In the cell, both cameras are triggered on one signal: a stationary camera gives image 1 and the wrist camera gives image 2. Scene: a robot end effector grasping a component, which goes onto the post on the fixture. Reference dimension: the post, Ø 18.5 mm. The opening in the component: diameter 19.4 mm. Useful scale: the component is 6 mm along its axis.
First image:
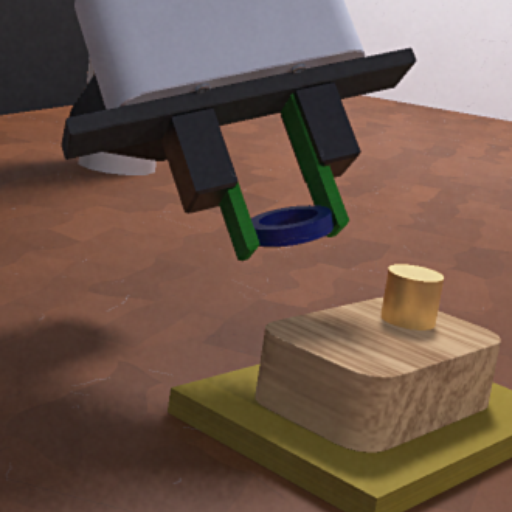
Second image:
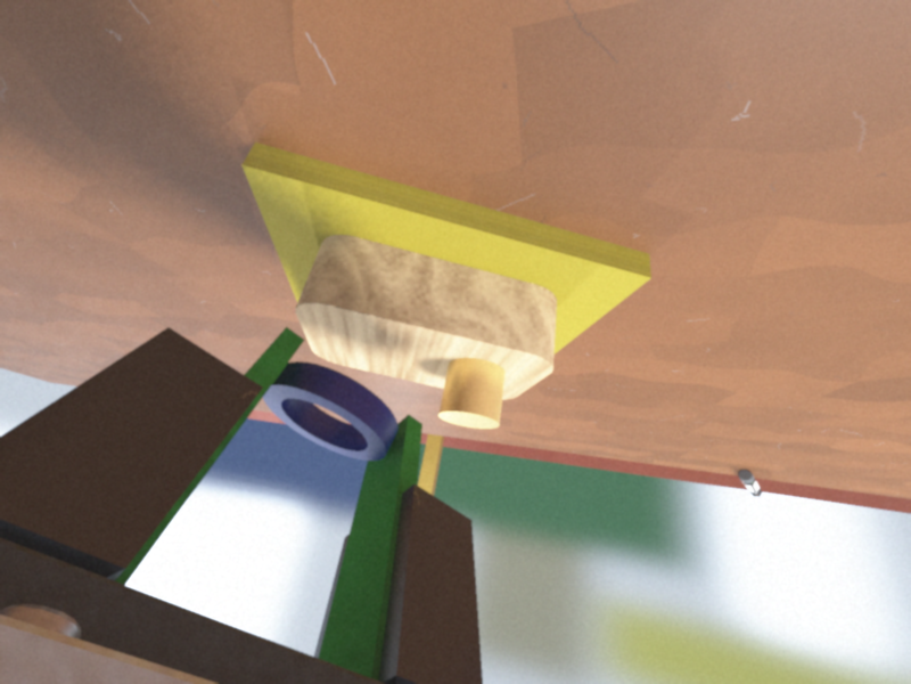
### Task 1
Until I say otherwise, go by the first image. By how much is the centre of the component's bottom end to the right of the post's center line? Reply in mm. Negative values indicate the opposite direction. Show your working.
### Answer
Leading end at [291, 234], post at [416, 272]
Gap along the axis ≈ 8.6 mm
Pushed straight on, it lands at [287, 259]
Its miss has a component of 129.4 px left
Scale that way ≈ 3.06 px/mm
Offset = 129.4 / 3.06 = 42.3 mm
=> -42.3
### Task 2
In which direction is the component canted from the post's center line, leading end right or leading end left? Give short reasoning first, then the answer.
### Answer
Leading end at [291, 234]
10 mm back along its center line: [286, 204]
If it were straight, that would be at [295, 204]
The difference has a component of 9.1 px left
At about 3.1 px/mm, that's 9.1 / 3.1 = 2.9 mm
Its rear end leans asin(2.9 / 10) = 17° that way, so its leading end points right
=> Right
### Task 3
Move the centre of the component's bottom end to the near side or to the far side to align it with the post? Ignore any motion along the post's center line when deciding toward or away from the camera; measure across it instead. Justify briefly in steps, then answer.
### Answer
The first image: leading end at [291, 234], post at [416, 272]
The second image: leading end at [339, 402], post at [468, 420]
Let g be the gap along the axis, d the offset away from the first image's camera, and s the offset to the right in the first image
s ≈ -42.4 mm
In the first image it looks 4.7 mm out along the axis: 0.97 g + 0.25 d + 0.02 s = 4.7
In the second image it looks -27.8 mm across the axis (right is positive): 0.92 d + 0.4 s = -27.8
Solving: g = 8.8 mm, d = -11.8 mm
=> Far side
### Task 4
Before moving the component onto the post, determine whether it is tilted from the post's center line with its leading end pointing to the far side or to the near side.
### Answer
Far side
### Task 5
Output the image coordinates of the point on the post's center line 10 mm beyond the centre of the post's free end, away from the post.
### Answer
[421, 243]
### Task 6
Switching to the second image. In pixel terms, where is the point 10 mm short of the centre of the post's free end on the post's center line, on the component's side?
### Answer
[463, 454]
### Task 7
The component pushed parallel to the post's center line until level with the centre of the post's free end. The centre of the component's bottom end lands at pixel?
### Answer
[351, 365]
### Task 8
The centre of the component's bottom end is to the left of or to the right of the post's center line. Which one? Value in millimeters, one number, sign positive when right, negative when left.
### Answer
-32.5
